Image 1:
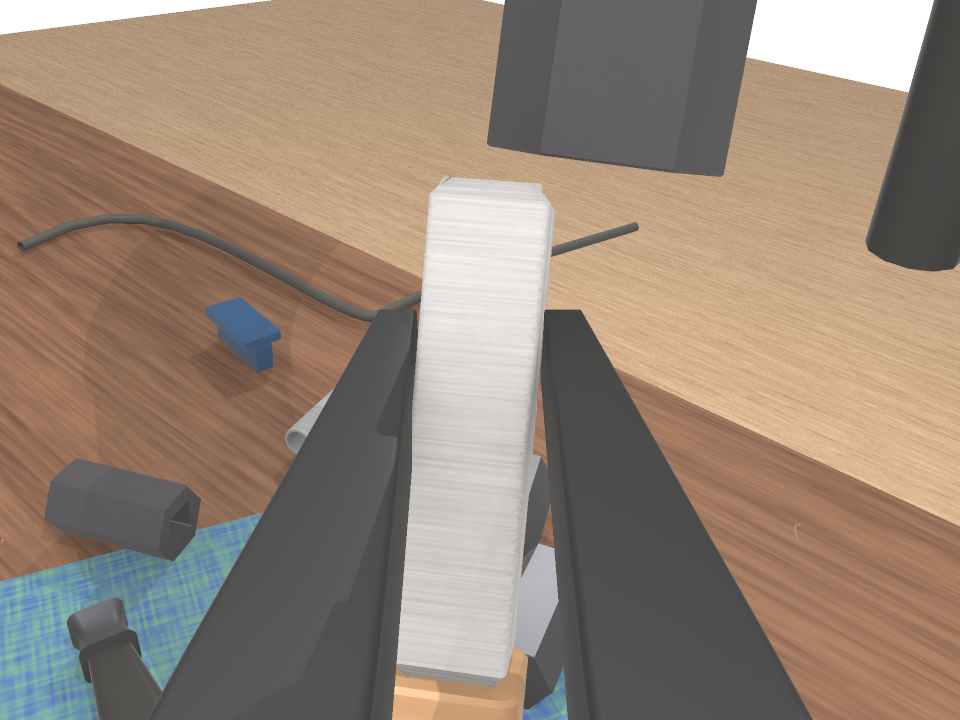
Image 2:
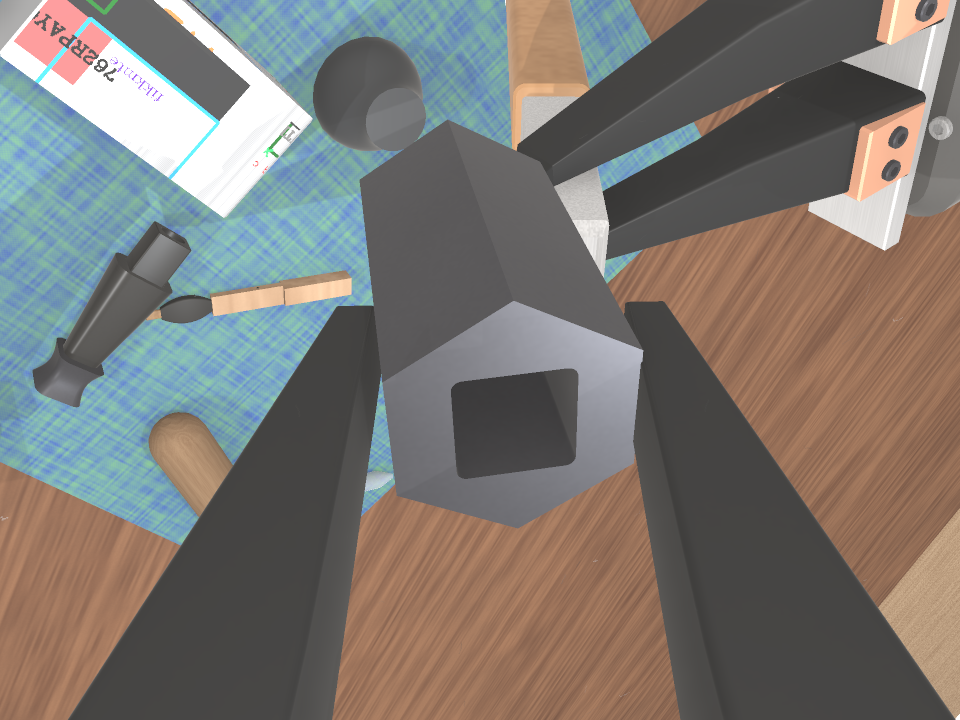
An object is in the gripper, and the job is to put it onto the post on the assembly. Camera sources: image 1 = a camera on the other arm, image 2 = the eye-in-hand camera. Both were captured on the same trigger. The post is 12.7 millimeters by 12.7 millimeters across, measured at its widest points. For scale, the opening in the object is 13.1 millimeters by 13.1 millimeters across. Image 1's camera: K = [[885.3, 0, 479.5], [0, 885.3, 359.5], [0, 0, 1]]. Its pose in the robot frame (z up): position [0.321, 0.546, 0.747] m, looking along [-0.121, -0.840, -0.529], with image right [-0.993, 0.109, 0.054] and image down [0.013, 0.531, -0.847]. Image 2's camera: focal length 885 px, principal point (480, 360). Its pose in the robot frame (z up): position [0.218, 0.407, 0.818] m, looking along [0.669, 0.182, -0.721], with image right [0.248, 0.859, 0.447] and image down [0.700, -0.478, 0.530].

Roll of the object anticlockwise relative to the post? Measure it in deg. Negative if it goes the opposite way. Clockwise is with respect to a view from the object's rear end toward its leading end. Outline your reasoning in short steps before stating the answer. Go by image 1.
Across its leading end, its midline runs from (493, 146) to (715, 176)
Matched to the post, that would run from (494, 146) to (716, 176)
So it's rolled about 2° anticlockwise
Answer: +2

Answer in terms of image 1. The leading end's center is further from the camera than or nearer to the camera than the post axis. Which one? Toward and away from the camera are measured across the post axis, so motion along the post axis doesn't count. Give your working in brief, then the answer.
Image 1: leading end at (603, 161), post at (496, 185)
Image 2: leading end at (453, 217), post at (568, 260)
Let g be the gap along the axis, d the offset away from image 1's camera, and s the offset to the right in image 1
s ≈ 12.3 mm
In image 1 it looks 4.2 mm out along the axis: 0.99 g - 0.11 d + 0.01 s = 4.2
In image 2 it looks -16.2 mm across the axis (right is positive): -0.99 d + 0.11 s = -16.2
Solving: g = 6.1 mm, d = 17.7 mm
Answer: further

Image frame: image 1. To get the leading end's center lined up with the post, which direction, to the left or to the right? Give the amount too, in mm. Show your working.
Leading end at (603, 161), post at (496, 185)
Gap along the axis ≈ 6.1 mm
Pushed straight on, it lands at (598, 209)
Its miss has a component of 103.1 px to the right
Scale that way ≈ 8.39 px/mm
Offset = 103.1 / 8.39 = 12.3 mm
Answer: 12.3 mm left

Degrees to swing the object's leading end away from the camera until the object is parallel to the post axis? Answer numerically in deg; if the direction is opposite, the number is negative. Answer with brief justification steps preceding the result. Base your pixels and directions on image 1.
Leading end at (603, 161)
10 mm back along its center line: (616, 80)
If it were straight, that would be at (611, 82)
The difference has a component of 3.3 px nearer to the camera
At about 1.97 px/mm, that's 3.3 / 1.97 = 1.7 mm
Its rear end leans asin(1.7 / 10) = 10° that way, so its leading end points further from the camera
Answer: -10
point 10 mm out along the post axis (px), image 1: (505, 92)
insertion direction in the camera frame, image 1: [-0.09, 0.99, 0.08]
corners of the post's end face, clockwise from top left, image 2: (537, 232), (603, 232), (597, 287), (535, 286)
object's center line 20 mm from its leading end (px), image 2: (473, 283)
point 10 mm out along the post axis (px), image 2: (572, 295)
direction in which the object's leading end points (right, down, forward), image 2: [-0.16, -0.57, 0.81]
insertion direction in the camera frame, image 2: [0.01, -0.62, 0.78]
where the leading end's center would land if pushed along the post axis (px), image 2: (454, 198)

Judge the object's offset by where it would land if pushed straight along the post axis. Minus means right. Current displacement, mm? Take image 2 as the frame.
17.7 mm

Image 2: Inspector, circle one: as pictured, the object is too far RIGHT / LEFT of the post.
Left
